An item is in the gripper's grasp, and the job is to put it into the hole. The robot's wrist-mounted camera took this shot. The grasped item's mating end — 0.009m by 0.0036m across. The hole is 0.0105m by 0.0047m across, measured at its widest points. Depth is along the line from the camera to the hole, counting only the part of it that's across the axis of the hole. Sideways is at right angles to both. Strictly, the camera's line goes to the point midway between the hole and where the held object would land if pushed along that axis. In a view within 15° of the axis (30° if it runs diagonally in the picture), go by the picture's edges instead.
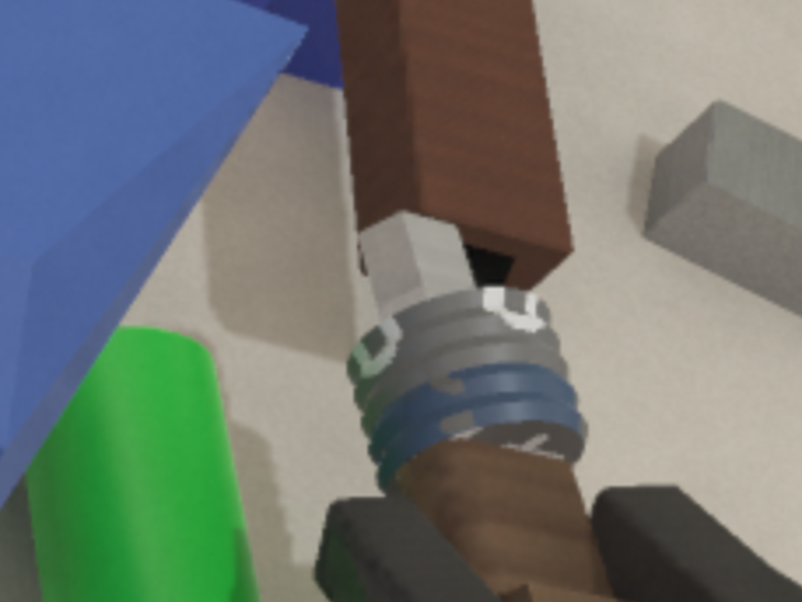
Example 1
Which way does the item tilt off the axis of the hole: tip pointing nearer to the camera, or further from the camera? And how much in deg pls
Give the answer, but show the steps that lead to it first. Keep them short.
If it were straight, the item would be seen about 48° from end-on
It's seen about 56° from end-on
Its tail end leans 56 - 48 = 8° further from the camera, so its tip points nearer to the camera
=> nearer, 8°
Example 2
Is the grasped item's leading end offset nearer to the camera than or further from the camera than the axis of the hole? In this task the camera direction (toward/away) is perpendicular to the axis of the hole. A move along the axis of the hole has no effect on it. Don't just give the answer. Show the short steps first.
Tip at [412, 230], hole at [465, 264]
Gap along the axis ≈ 5.9 mm
Pushed straight in, it lands at [406, 179]
Its miss has a component of 95.4 px nearer to the camera
Scale that way ≈ 7.49 px/mm
Offset = 95.4 / 7.49 = 12.7 mm
=> nearer
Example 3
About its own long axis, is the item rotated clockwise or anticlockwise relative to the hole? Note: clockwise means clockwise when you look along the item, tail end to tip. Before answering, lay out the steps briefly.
Across its tip, its midline runs from [396, 243] to [428, 217]
Matched to the hole, that would run from [399, 244] to [426, 216]
So it's rolled about 8° clockwise
=> clockwise
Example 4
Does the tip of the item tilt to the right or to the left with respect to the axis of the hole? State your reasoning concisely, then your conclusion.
Tip at [412, 230]
30 mm back along its center line: [502, 530]
If it were straight, that would be at [444, 517]
The difference has a component of 55.4 px to the right
At about 14.3 px/mm, that's 55.4 / 14.3 = 3.9 mm
Its tail end leans asin(3.9 / 30) = 7° that way, so its tip points to the left
=> left
